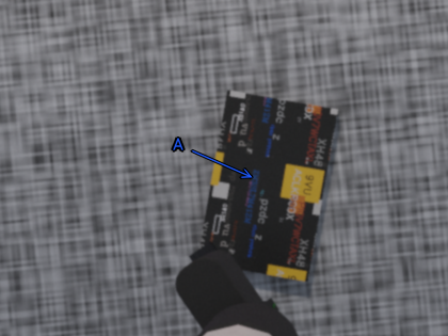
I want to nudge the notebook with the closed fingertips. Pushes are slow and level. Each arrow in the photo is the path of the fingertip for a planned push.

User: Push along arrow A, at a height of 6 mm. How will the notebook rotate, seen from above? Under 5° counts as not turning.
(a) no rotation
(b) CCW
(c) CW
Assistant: a
